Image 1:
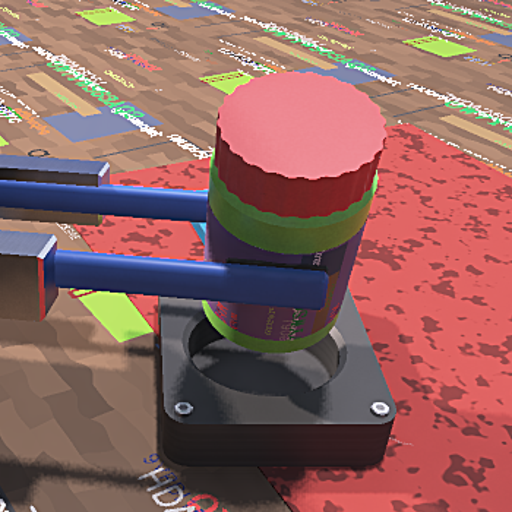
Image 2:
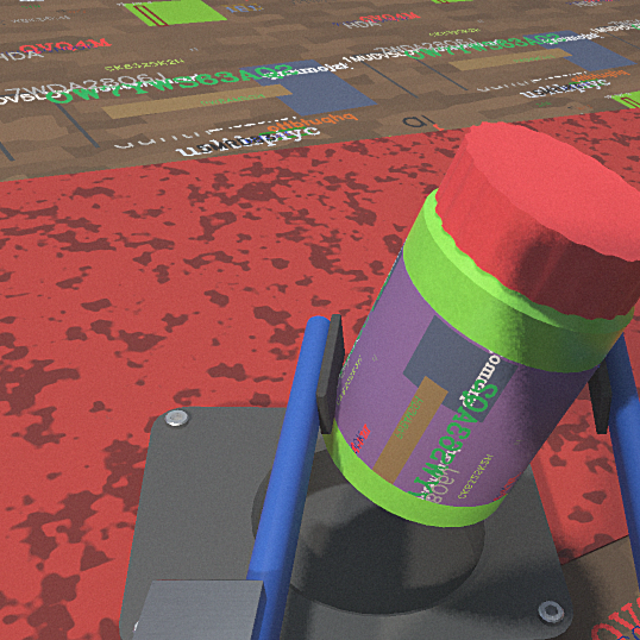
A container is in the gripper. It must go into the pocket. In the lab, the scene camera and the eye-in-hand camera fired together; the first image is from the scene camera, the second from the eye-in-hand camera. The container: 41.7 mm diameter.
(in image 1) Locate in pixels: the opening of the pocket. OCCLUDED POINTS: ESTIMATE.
(264, 342)
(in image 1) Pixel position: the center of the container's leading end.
(269, 301)
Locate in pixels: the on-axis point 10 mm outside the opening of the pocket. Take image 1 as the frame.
(267, 317)
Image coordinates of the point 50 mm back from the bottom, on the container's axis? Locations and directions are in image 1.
(291, 175)
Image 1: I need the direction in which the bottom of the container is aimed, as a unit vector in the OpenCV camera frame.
[0.00, 0.58, 0.81]
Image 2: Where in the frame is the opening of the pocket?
(375, 514)
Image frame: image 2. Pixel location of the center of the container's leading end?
(413, 452)
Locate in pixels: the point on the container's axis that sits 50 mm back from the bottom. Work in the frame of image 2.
(525, 264)
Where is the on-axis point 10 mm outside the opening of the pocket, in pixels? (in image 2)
(380, 482)
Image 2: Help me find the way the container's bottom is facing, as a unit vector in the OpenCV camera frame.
[-0.43, 0.72, 0.54]
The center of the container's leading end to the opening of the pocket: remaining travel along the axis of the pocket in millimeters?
20 mm
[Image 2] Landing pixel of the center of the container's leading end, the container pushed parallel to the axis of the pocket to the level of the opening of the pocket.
(402, 517)
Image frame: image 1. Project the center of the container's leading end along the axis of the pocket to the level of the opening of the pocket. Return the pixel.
(262, 353)
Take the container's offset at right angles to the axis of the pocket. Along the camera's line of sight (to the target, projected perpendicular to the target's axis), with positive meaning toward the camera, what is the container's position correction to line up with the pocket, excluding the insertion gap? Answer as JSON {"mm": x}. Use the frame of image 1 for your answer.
{"mm": -6}
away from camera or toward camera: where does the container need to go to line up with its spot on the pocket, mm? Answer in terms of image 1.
away from camera, 6 mm
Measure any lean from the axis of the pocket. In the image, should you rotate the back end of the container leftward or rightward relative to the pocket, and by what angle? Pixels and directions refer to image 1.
Leftward, 2°
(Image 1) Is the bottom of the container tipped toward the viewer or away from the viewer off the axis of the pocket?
Away
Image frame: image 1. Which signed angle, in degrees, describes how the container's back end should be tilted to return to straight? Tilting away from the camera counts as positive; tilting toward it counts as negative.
+17°
